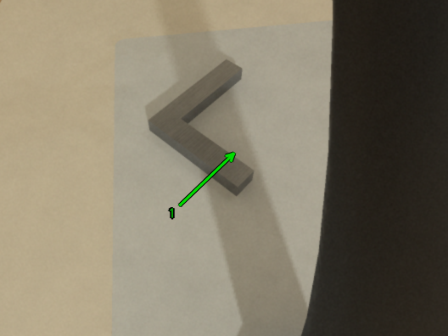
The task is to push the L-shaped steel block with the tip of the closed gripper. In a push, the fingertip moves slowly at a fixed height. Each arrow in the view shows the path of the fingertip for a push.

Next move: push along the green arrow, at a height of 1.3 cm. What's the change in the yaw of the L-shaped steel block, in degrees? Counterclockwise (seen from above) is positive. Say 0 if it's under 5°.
19
